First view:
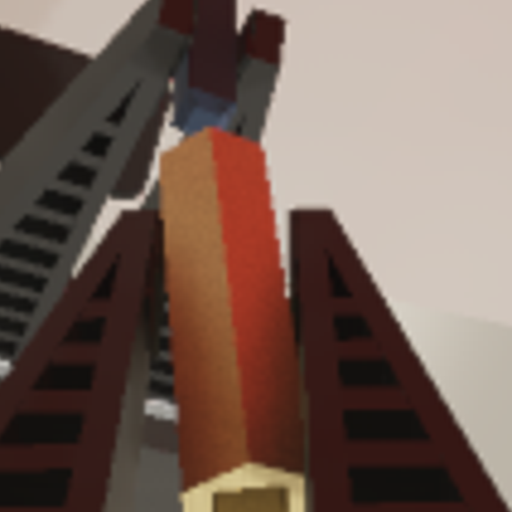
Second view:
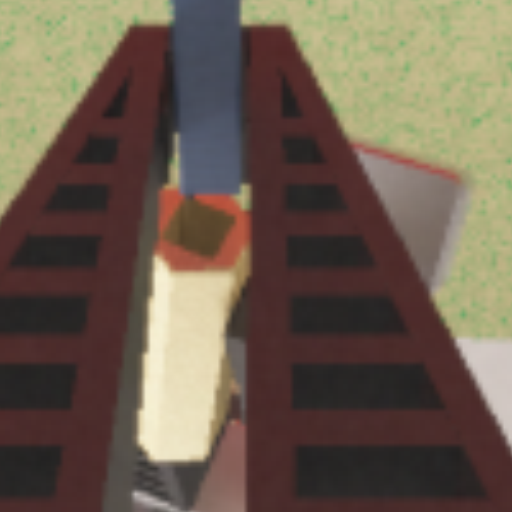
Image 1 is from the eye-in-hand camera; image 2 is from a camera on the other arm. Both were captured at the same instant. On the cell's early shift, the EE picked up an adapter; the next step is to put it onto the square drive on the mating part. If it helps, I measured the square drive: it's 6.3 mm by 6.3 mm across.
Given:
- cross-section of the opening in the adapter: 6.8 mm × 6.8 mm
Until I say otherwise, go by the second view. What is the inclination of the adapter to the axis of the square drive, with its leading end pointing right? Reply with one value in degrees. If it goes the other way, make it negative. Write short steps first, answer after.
Leading end at (198, 227)
30 mm back along its center line: (183, 362)
If it were straight, that would be at (203, 365)
The difference has a component of 20.0 px left
At about 7.78 px/mm, that's 20.0 / 7.78 = 2.6 mm
Its back end leans asin(2.6 / 30) = 5° that way, so its leading end points right
Final answer: 5

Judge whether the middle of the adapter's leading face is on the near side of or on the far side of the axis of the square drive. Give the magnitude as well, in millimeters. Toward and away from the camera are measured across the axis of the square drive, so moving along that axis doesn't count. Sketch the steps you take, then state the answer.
Leading end at (198, 227), square drive at (209, 179)
Gap along the axis ≈ 8.4 mm
Pushed straight on, it lands at (197, 180)
Its miss has a component of 0.6 px to the near side
Scale that way ≈ 7.38 px/mm
Offset = 0.6 / 7.38 = 0.1 mm
Final answer: near side, 0.1 mm

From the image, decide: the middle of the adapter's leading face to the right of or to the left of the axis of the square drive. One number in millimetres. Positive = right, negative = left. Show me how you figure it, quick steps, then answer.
Leading end at (198, 227), square drive at (209, 179)
Gap along the axis ≈ 8.4 mm
Pushed straight on, it lands at (197, 180)
Its miss has a component of 12.8 px left
Scale that way ≈ 9.39 px/mm
Offset = 12.8 / 9.39 = 1.4 mm
Final answer: -1.4

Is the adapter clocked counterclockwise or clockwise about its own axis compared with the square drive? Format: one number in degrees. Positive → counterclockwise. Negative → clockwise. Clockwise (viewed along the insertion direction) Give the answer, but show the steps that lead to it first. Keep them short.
Across its leading end, its midline runs from (151, 207) to (247, 248)
Matched to the square drive, that would run from (145, 226) to (251, 228)
So it's rolled about 26° counterclockwise
Final answer: 26
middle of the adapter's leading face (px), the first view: (212, 172)
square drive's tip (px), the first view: (203, 122)
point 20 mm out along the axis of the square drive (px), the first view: (199, 236)
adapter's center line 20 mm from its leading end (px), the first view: (227, 298)
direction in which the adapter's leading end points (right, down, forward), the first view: [-0.10, -0.71, 0.70]
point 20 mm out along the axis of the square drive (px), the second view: (212, 284)
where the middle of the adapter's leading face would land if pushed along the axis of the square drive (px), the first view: (213, 127)

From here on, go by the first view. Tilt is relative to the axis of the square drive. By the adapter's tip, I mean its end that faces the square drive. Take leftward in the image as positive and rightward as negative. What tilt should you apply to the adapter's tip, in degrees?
-5°

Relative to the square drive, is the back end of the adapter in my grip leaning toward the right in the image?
Yes
